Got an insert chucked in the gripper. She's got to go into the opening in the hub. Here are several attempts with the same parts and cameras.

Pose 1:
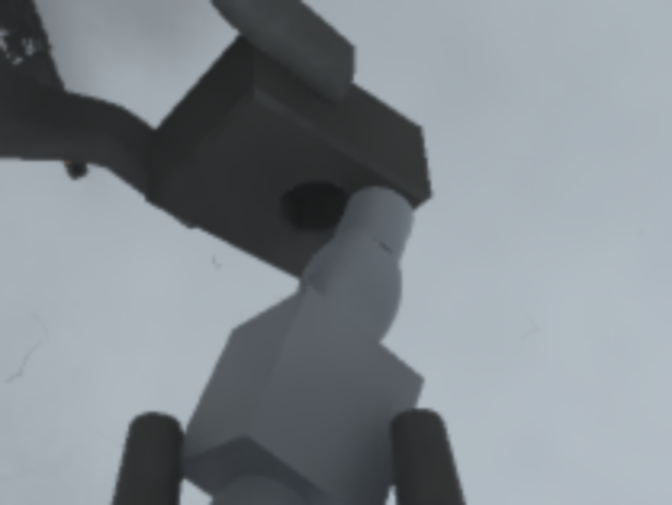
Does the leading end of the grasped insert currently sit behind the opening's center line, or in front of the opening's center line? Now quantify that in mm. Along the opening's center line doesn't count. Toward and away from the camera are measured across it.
in front, 2.0 mm
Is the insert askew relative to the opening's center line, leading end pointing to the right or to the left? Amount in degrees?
right, 19.5 degrees
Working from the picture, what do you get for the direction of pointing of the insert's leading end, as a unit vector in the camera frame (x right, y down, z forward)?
[0.34, -0.74, 0.58]

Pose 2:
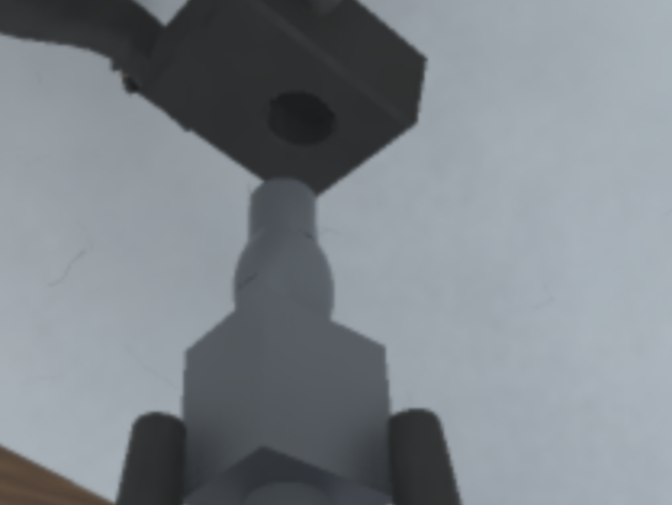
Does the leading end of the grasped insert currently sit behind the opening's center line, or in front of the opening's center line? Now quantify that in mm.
behind, 4.7 mm
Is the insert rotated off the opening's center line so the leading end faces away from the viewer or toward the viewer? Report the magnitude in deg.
away, 3.1 degrees
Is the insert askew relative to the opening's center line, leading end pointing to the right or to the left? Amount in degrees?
left, 11.0 degrees
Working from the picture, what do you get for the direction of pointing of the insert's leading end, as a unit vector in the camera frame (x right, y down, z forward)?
[0.00, -0.78, 0.62]

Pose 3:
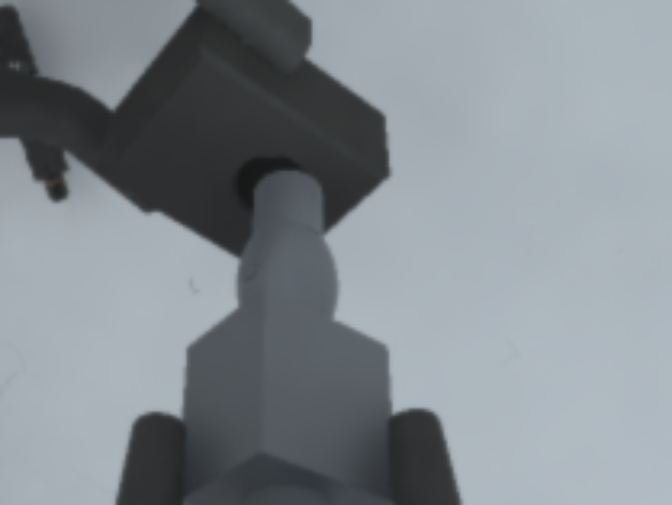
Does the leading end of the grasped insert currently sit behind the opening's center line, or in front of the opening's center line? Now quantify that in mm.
behind, 0.3 mm
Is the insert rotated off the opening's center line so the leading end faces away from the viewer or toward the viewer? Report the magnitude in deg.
toward, 8.5 degrees
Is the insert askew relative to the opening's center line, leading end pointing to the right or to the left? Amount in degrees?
left, 0.9 degrees
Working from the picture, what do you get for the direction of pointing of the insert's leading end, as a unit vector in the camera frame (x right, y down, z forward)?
[0.02, -0.81, 0.59]

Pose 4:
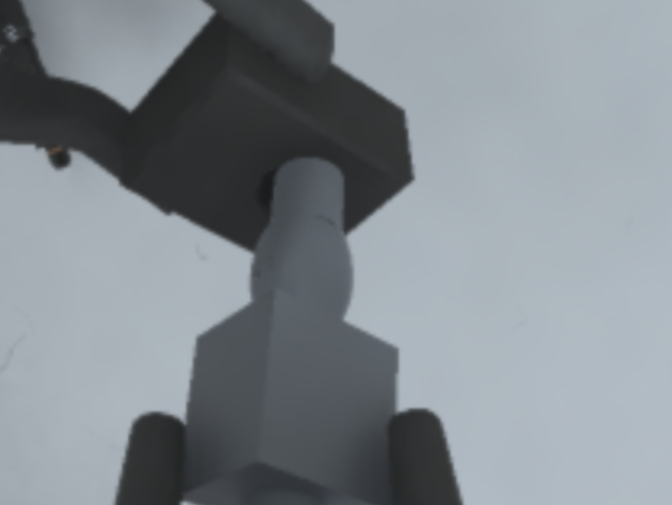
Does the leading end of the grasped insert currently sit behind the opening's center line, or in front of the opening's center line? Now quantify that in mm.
in front, 3.5 mm
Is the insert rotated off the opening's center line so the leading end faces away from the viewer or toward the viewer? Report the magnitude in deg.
toward, 6.7 degrees
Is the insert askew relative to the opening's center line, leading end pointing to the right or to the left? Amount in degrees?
right, 5.4 degrees
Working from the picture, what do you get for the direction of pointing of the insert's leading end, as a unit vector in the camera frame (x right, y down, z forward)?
[0.09, -0.85, 0.52]

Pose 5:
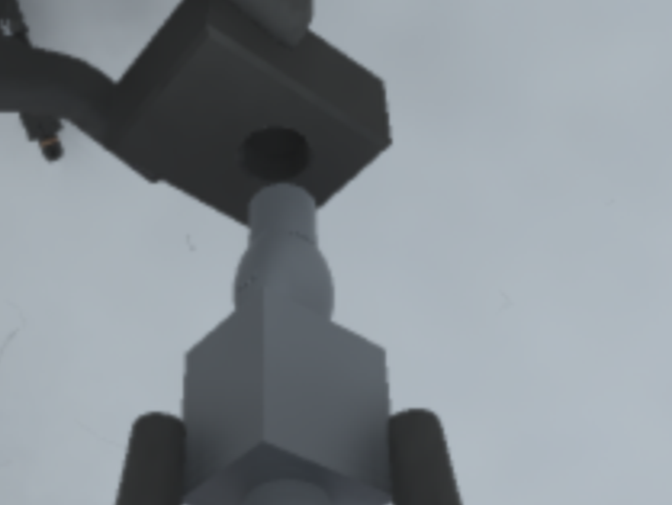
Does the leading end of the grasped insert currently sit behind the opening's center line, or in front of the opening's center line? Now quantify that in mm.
behind, 3.7 mm
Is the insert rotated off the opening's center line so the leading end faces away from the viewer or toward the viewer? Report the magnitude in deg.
toward, 0.2 degrees
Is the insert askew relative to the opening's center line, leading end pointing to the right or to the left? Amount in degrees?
0.0 degrees
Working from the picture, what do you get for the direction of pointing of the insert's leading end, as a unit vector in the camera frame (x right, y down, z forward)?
[0.01, -0.76, 0.65]

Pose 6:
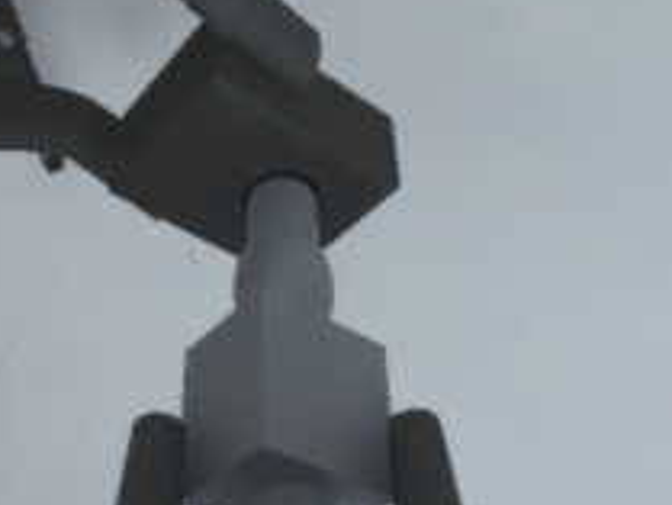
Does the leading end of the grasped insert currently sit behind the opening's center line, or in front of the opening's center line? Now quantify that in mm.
0.0 mm
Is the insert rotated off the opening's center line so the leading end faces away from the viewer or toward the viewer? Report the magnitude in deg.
0.0 degrees
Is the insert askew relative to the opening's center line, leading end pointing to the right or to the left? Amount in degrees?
0.0 degrees
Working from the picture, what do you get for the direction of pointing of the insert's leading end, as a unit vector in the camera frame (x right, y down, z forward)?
[0.00, -0.78, 0.62]
